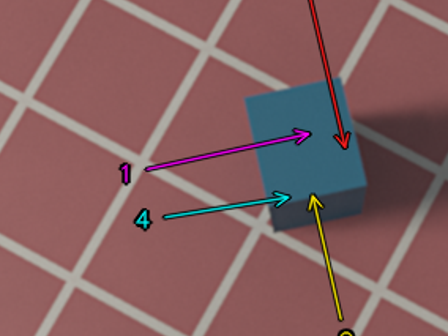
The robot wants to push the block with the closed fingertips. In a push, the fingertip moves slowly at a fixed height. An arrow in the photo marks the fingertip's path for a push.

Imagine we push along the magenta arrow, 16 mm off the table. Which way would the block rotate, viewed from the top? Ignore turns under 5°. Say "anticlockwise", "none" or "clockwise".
clockwise
